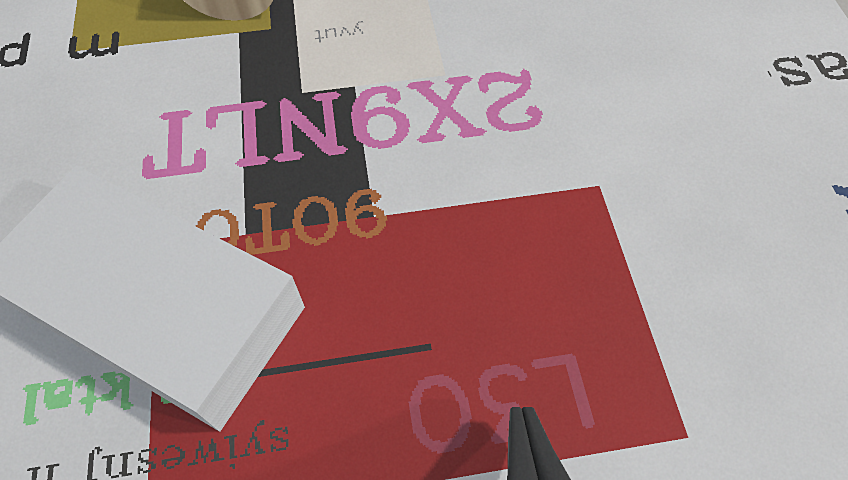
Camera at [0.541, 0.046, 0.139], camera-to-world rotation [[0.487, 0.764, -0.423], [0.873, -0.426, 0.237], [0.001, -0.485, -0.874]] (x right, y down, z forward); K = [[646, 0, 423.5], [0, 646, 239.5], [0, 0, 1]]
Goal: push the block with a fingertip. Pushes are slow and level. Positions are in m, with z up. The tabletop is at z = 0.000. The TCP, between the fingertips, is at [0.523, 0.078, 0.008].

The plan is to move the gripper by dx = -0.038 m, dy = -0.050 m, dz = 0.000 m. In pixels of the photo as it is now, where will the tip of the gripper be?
[217, 375]

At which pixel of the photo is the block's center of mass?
[144, 292]

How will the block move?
It slides, and turns clockwise by about 5° (seen from above).
